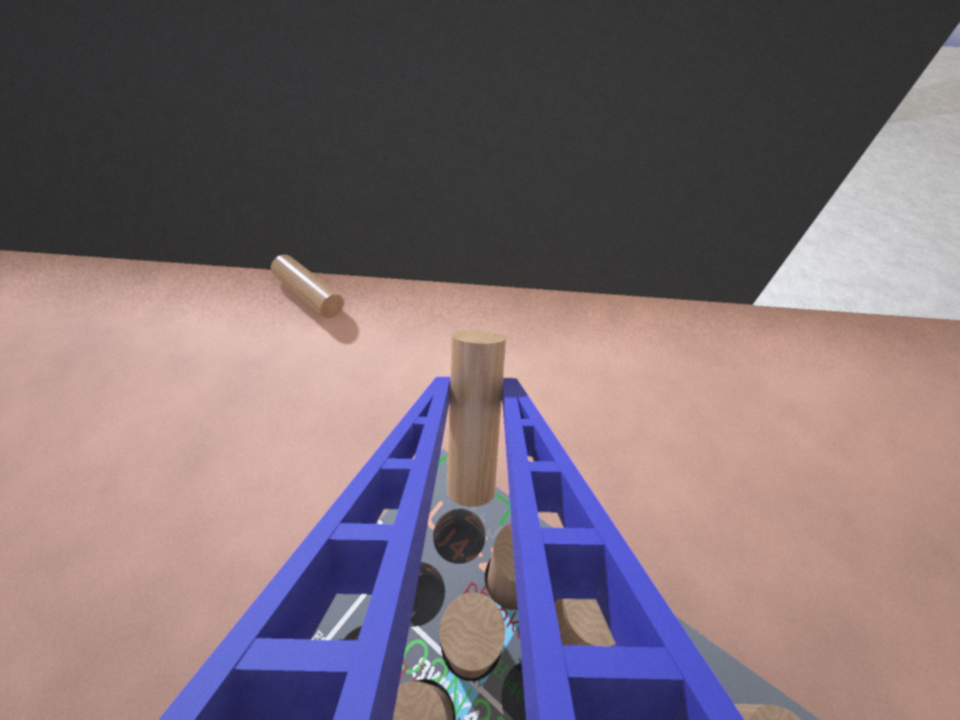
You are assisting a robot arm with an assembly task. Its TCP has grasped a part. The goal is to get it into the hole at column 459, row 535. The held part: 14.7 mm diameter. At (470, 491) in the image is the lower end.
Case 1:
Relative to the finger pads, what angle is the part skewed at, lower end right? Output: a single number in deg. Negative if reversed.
-2

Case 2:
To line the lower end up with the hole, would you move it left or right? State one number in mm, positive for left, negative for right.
+3.7

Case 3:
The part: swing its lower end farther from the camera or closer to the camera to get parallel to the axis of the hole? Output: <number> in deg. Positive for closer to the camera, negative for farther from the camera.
-33

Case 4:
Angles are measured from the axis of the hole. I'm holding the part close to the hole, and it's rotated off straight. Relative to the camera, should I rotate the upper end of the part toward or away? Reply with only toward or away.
toward

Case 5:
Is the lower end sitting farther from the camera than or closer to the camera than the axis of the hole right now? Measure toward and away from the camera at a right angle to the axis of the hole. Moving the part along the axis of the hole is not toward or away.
Farther

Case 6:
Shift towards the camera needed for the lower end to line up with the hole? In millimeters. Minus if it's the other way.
+8.0

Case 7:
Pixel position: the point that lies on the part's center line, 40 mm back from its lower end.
(477, 366)

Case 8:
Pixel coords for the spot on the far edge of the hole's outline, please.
(459, 508)

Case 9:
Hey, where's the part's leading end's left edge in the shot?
(446, 490)

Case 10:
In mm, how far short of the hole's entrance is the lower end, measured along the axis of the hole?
16.0 mm

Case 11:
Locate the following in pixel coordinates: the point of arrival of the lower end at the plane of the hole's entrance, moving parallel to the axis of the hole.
(470, 509)

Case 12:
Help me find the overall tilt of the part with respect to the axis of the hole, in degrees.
33°
